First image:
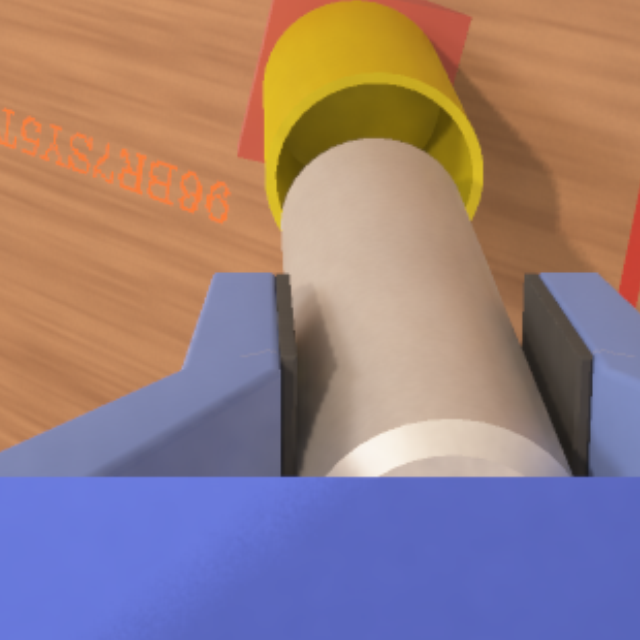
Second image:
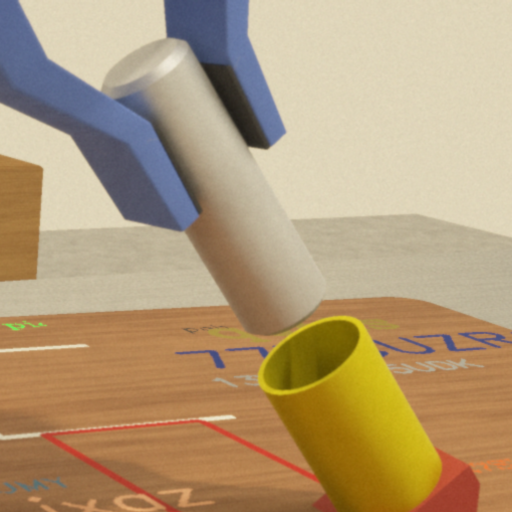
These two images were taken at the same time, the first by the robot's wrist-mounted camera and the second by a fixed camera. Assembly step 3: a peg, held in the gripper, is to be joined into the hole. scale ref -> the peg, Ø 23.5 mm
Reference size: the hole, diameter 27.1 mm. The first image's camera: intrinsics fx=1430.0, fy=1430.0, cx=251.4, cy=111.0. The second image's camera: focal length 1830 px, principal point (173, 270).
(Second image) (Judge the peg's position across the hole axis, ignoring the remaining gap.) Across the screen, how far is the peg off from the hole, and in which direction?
0.6 mm to the right
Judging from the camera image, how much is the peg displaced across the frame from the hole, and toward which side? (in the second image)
0.6 mm toward the right
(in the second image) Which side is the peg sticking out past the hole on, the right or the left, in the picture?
right
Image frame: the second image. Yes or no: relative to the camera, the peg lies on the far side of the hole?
Yes
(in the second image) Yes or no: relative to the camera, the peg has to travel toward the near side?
Yes
